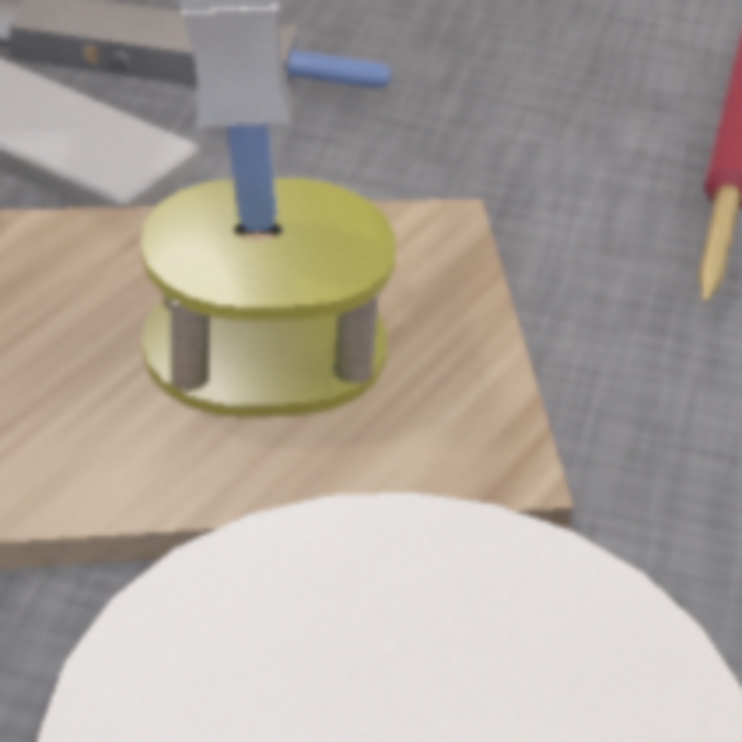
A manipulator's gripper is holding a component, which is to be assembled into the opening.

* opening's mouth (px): (258, 229)
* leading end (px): (258, 226)
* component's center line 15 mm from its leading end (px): (245, 117)
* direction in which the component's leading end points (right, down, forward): [0.04, 0.86, 0.50]
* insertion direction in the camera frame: [-0.11, 0.78, 0.62]
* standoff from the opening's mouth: 0.4 mm
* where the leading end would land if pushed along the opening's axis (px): (258, 229)
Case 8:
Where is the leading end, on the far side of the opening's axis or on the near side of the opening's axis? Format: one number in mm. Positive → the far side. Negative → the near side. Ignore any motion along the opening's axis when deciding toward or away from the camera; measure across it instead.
0.0
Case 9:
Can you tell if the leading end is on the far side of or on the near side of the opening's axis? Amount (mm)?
0.0 mm
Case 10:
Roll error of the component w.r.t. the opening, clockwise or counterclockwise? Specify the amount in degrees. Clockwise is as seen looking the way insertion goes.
Hard to tell from this view: probably between 13° clockwise and 20° counterclockwise. A closer look or another angle would help.
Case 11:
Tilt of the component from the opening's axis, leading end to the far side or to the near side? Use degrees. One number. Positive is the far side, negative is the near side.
-9
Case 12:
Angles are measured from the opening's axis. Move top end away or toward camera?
toward
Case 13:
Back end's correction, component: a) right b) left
a
